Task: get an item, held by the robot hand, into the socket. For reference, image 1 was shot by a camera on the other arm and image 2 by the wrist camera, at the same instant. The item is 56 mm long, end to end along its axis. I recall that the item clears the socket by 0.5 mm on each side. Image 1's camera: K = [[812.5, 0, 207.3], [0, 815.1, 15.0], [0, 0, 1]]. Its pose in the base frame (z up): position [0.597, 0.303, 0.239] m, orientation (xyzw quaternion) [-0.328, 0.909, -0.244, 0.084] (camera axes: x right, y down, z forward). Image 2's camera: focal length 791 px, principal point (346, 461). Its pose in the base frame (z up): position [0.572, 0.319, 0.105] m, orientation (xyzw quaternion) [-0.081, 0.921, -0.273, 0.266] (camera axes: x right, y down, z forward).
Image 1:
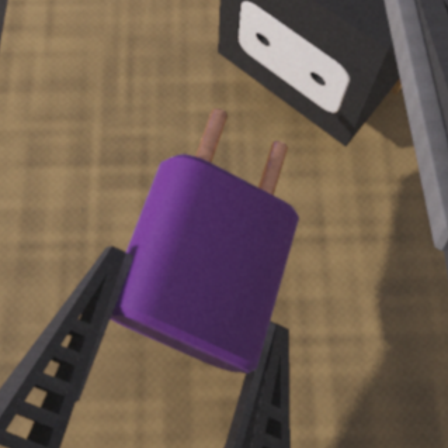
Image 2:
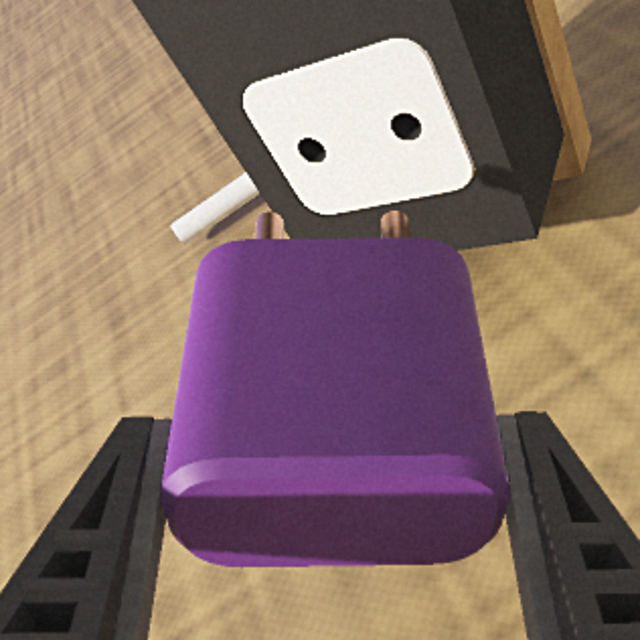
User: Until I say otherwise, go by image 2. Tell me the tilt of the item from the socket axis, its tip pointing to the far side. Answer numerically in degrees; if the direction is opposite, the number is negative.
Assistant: 16
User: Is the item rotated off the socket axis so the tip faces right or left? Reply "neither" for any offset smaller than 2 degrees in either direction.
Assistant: left
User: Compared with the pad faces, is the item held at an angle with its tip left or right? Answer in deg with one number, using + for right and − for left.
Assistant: 0
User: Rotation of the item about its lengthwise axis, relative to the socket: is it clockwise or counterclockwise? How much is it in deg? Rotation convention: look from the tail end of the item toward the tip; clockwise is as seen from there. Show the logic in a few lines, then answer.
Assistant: Across its tip, its midline runs from (256, 222) to (407, 221)
Matched to the socket, that would run from (266, 250) to (401, 191)
So it's rolled about 26° clockwise
Final answer: 26 degrees clockwise
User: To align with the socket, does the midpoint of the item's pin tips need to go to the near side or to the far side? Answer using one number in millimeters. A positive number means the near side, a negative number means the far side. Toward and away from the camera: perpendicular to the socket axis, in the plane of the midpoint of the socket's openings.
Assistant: -4.9
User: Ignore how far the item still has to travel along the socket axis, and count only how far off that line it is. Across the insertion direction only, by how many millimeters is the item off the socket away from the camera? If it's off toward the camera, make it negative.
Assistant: -4.9 mm
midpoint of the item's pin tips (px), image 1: (250, 127)
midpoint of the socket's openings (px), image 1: (290, 59)
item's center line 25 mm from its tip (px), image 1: (221, 217)
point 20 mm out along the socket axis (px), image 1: (245, 110)
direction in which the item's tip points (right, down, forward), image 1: [0.32, -0.81, 0.49]
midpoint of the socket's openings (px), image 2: (357, 139)
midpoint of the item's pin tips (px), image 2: (332, 221)
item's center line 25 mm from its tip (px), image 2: (333, 331)
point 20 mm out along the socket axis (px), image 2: (321, 220)
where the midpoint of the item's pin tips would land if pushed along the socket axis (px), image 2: (375, 122)
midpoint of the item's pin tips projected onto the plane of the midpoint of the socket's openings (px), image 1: (304, 65)
